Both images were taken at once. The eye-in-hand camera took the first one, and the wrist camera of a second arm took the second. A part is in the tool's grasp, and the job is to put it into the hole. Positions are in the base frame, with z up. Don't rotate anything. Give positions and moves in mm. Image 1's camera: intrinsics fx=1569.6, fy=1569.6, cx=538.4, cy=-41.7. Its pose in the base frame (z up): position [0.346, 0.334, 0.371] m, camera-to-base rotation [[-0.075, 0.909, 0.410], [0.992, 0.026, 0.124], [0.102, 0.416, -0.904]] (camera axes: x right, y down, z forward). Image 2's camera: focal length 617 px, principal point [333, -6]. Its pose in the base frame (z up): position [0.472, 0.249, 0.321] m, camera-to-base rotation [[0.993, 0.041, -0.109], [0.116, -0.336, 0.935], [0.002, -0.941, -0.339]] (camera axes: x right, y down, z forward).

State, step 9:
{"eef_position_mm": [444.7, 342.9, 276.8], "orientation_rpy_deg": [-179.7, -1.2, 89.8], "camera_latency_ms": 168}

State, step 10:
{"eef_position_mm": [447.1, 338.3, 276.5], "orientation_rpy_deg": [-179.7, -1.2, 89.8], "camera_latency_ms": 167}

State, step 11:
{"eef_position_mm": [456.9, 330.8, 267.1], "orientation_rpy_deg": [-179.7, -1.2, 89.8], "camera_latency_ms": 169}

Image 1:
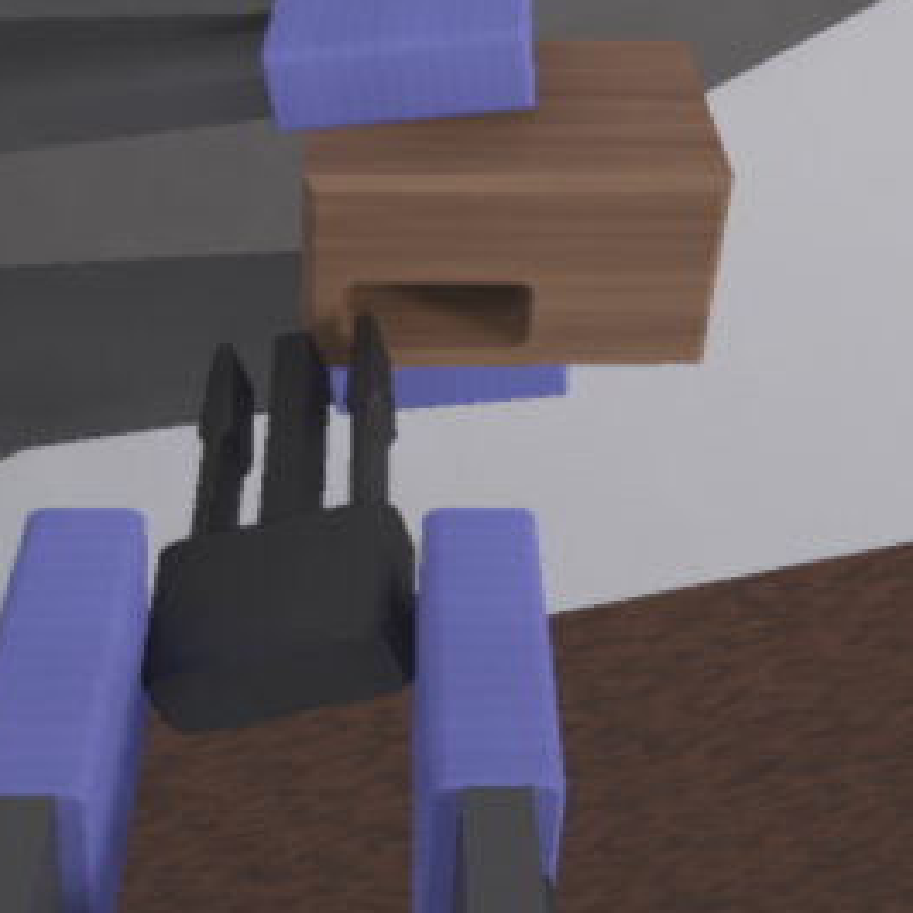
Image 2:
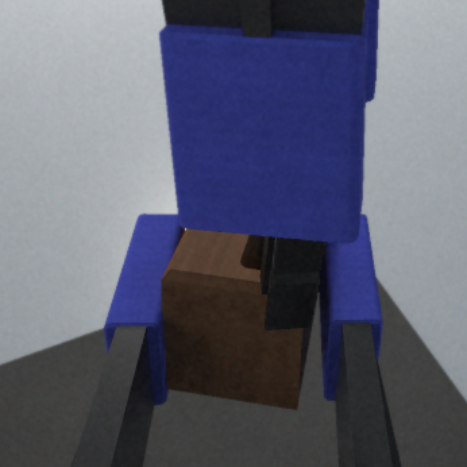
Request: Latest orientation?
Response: [-179.7, -1.2, 89.8]
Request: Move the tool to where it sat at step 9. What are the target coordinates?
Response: [444.7, 342.9, 276.8]
